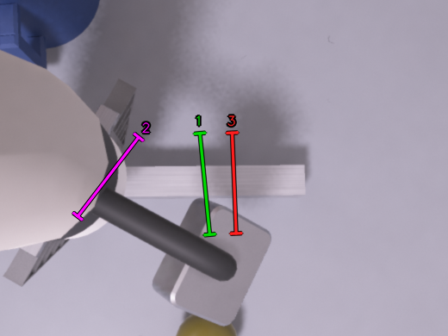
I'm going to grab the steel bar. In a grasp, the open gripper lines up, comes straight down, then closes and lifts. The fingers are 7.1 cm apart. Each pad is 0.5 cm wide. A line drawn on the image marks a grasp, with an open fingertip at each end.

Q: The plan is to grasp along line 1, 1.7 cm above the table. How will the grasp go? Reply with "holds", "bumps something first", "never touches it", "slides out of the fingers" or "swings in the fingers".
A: holds
